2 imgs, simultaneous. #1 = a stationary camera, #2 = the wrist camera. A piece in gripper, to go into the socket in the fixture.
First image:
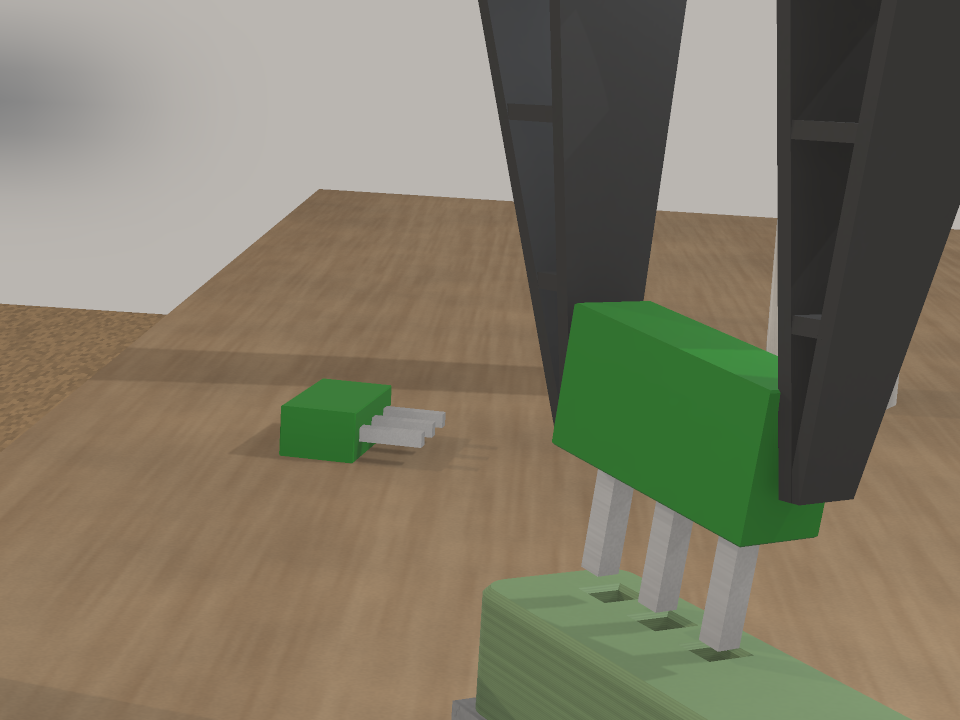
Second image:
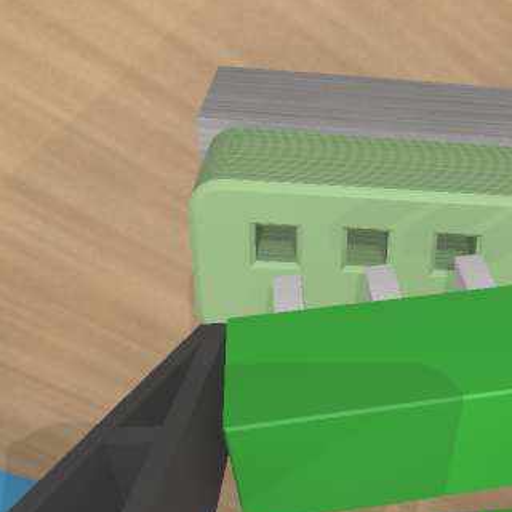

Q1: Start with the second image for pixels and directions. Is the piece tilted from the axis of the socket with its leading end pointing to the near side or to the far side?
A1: far side

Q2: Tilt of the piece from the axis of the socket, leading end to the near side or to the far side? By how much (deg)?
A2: far side, 2°

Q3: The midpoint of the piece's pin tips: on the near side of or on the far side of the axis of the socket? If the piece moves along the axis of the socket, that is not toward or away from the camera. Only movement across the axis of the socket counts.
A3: far side

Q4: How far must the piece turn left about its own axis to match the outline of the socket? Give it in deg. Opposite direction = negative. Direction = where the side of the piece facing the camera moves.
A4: -7

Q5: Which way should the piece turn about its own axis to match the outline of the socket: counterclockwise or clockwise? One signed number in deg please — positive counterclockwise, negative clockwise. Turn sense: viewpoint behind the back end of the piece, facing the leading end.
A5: -7

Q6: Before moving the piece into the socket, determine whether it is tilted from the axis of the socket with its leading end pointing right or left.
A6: left

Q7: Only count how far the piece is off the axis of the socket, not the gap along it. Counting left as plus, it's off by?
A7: -1.6 mm

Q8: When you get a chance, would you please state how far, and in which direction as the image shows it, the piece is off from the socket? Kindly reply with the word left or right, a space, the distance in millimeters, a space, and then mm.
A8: right 1.6 mm
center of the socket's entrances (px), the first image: (662, 620)
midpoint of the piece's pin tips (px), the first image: (657, 605)
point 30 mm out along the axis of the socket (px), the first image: (680, 396)
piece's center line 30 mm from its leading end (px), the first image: (698, 385)
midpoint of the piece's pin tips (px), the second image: (379, 277)
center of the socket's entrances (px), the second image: (367, 251)
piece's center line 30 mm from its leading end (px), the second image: (414, 418)
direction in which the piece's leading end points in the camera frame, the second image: [-0.19, -0.57, 0.80]
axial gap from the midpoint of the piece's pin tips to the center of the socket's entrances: 2.8 mm
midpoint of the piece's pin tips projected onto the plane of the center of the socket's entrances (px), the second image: (379, 266)
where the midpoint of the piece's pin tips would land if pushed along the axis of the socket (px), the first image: (655, 626)
